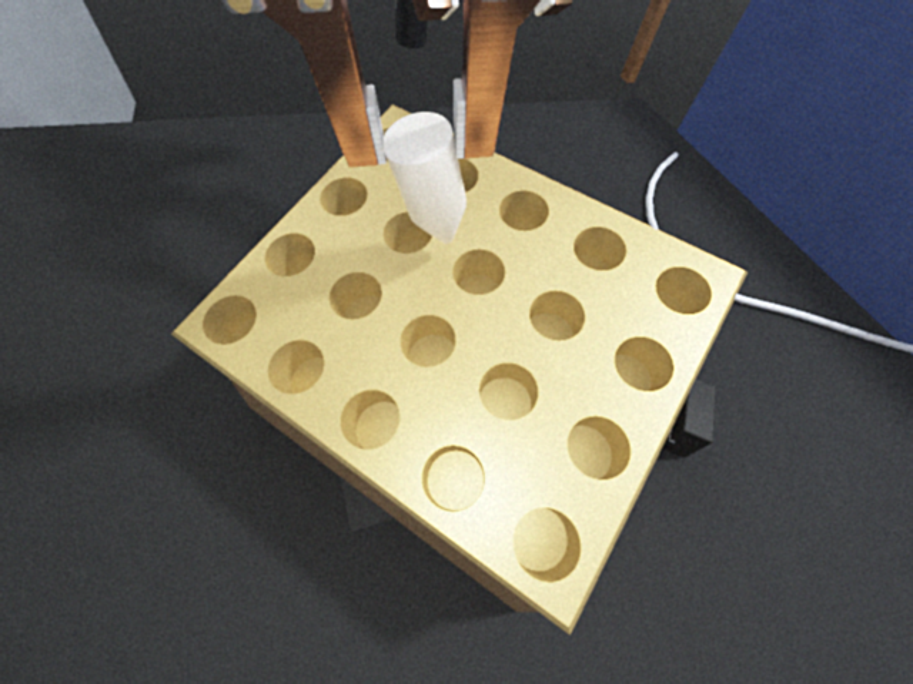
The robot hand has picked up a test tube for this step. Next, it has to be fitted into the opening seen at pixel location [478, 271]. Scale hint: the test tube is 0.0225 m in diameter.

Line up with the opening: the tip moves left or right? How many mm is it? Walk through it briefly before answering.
Tip at (446, 238), opening at (478, 271)
Gap along the axis ≈ 10.2 mm
Pushed straight in, it lands at (448, 251)
Its miss has a component of 29.7 px left
Scale that way ≈ 2.24 px/mm
Offset = 29.7 / 2.24 = 13.3 mm
Final answer: Right, 13.3 mm
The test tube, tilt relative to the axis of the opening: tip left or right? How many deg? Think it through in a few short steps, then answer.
Tip at (446, 238)
50 mm back along its center line: (417, 140)
If it were straight, that would be at (437, 143)
The difference has a component of 19.5 px left
At about 3.16 px/mm, that's 19.5 / 3.16 = 6.2 mm
Its tail end leans asin(6.2 / 50) = 7° that way, so its tip points right
Final answer: Right, 7°
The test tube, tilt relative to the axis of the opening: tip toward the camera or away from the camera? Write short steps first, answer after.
Tip at (446, 238)
50 mm back along its center line: (417, 140)
If it were straight, that would be at (437, 143)
The difference has a component of 5.3 px away from the camera
At about 2.39 px/mm, that's 5.3 / 2.39 = 2.2 mm
Its tail end leans asin(2.2 / 50) = 3° that way, so its tip points toward the camera
Final answer: Toward
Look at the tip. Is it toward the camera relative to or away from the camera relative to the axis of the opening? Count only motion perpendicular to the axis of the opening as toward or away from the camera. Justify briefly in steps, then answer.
Tip at (446, 238), opening at (478, 271)
Gap along the axis ≈ 10.2 mm
Pushed straight in, it lands at (448, 251)
Its miss has a component of 21.1 px away from the camera
Scale that way ≈ 1.93 px/mm
Offset = 21.1 / 1.93 = 10.9 mm
Final answer: Away
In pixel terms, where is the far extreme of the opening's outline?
(477, 249)
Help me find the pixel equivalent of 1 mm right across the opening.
2.3
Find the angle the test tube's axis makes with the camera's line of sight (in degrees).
39°
